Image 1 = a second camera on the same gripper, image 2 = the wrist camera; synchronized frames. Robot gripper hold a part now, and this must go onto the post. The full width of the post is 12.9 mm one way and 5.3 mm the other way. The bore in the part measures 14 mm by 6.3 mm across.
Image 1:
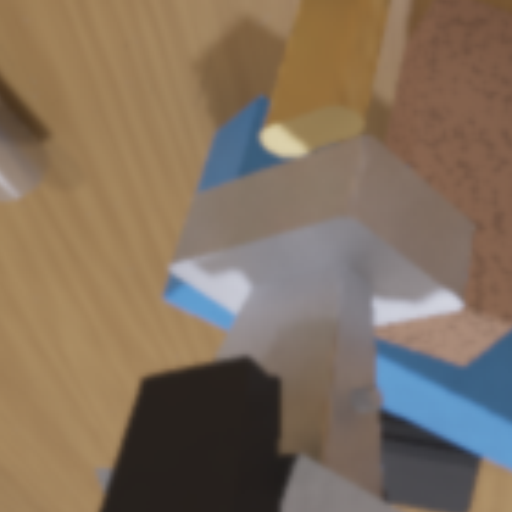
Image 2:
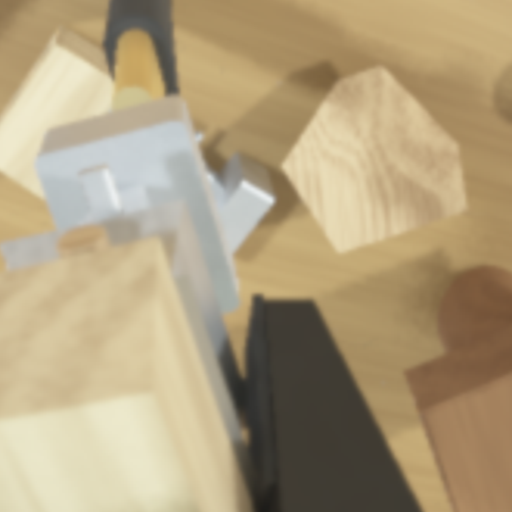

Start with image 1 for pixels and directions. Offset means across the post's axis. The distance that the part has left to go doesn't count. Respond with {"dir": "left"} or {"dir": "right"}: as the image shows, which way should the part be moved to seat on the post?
{"dir": "left"}
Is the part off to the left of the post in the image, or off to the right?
It's off to the right.
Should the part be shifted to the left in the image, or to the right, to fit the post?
It should be shifted to the left.
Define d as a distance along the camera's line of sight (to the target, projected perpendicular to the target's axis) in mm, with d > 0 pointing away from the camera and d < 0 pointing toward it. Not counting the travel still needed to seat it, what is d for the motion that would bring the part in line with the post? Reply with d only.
2.7
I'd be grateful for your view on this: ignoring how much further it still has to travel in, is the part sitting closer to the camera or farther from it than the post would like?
closer
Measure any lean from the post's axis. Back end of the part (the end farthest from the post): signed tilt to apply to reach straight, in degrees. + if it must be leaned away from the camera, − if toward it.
-1.9°
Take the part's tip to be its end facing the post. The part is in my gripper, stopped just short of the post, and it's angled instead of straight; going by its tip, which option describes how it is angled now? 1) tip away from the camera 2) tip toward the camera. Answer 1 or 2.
2
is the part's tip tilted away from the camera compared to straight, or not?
no
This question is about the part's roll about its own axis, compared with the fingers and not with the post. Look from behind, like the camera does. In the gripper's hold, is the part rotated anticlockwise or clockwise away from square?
It's rotated anticlockwise by 19.3 degrees.
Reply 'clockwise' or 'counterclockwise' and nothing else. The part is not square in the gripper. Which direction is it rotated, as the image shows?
counterclockwise
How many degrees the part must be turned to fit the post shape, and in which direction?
2.5° clockwise
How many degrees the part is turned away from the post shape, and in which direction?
2.5° counterclockwise
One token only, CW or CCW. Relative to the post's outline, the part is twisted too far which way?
CCW
